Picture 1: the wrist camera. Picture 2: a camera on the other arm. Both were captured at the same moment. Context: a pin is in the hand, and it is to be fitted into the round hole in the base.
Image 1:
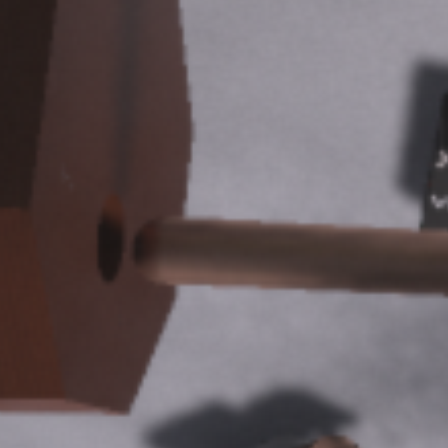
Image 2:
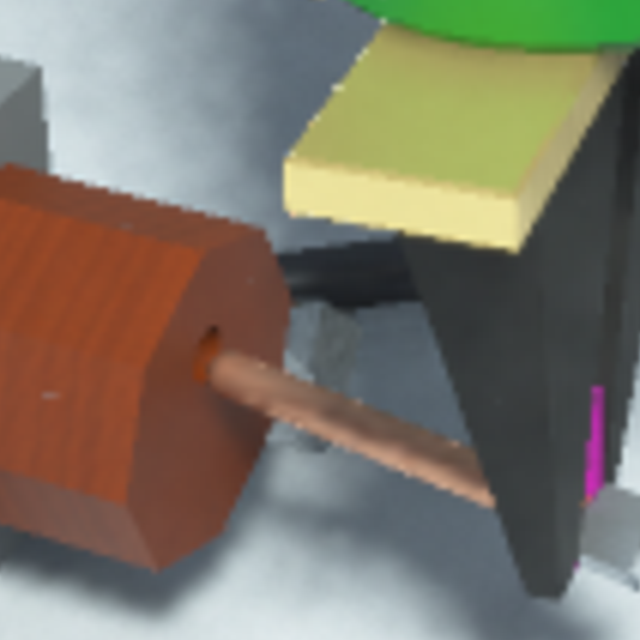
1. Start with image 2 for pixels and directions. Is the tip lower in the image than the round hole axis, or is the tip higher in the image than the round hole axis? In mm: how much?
lower, 1 mm
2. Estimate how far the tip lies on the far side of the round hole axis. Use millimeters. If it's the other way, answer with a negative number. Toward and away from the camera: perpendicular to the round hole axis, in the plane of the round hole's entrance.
-1
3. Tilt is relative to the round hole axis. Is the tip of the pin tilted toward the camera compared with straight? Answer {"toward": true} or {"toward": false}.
{"toward": false}
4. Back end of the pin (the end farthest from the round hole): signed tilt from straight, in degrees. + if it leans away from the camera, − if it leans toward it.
-3.1°
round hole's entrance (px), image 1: (111, 238)
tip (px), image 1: (132, 248)
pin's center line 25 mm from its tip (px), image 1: (439, 263)
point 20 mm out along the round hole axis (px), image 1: (361, 246)
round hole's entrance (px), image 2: (207, 355)
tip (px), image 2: (211, 366)
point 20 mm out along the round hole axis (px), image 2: (356, 396)
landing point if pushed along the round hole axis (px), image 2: (201, 363)
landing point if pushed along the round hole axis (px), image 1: (115, 247)
